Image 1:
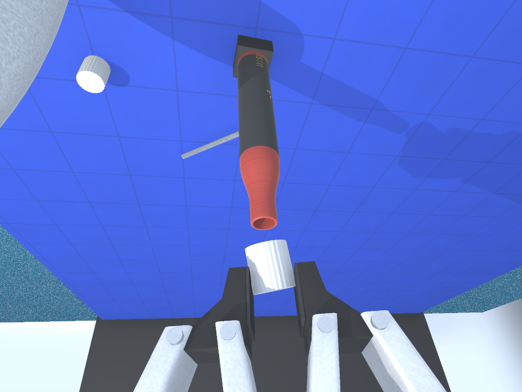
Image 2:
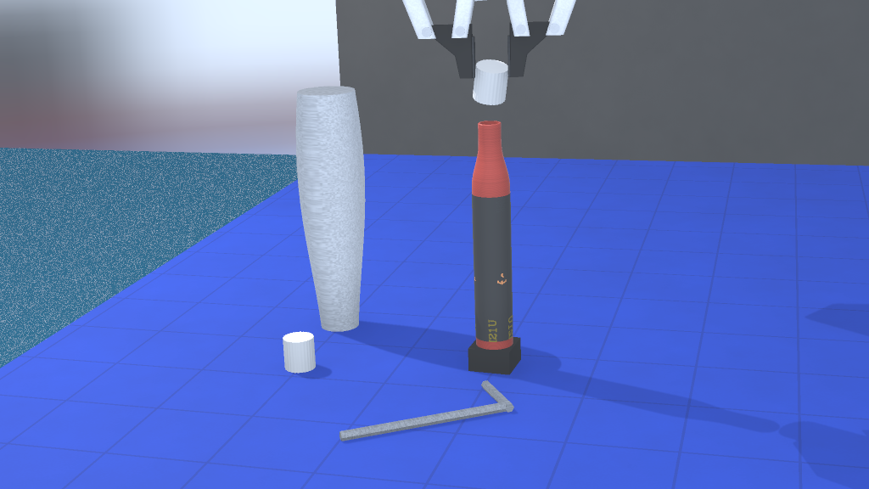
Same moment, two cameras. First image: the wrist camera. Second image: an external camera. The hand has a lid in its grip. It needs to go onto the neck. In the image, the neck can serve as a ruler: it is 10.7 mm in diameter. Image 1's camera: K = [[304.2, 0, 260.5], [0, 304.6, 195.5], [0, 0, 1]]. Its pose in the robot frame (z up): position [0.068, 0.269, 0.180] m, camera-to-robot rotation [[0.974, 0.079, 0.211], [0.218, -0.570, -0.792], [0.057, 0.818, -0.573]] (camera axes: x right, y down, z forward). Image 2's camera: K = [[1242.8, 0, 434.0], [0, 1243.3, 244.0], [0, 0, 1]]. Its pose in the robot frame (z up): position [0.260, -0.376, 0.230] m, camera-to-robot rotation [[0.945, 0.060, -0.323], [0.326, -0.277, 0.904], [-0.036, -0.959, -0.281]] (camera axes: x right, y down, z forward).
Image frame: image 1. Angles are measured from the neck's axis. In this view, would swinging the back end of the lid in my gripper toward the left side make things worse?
No

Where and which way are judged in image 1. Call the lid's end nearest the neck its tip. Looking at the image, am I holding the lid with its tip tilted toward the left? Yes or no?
Yes

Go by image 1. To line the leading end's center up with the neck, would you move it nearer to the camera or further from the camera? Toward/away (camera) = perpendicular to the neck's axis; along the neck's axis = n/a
further

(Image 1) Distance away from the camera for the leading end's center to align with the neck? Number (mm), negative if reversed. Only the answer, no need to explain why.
4

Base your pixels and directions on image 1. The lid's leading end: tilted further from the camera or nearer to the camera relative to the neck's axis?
nearer

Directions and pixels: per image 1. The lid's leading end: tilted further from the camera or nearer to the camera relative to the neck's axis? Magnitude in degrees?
16° nearer
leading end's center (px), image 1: (265, 245)
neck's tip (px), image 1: (264, 223)
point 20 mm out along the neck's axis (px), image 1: (267, 272)
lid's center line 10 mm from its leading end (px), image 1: (271, 273)
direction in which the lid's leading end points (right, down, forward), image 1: [-0.19, -0.93, 0.32]
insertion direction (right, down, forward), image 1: [-0.06, -0.82, 0.57]
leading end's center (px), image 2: (488, 97)
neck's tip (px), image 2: (489, 122)
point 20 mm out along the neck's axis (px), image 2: (488, 79)
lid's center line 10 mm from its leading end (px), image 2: (491, 78)
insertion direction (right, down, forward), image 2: [0.04, 0.96, 0.28]
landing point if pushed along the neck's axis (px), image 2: (489, 121)
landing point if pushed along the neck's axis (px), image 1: (263, 218)
